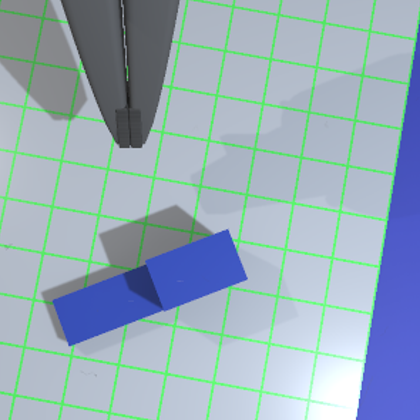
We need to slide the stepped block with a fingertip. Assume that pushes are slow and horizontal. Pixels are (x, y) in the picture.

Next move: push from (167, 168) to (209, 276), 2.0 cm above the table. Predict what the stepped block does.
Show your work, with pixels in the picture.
In the picture, it goes mostly down.
The center of mass is at (170, 281).
The push's line passes right of the center of mass.
Pushing down, right of the center of mass, turns it clockwise.
Answer: It slides, and turns clockwise by about 25° (seen from above).
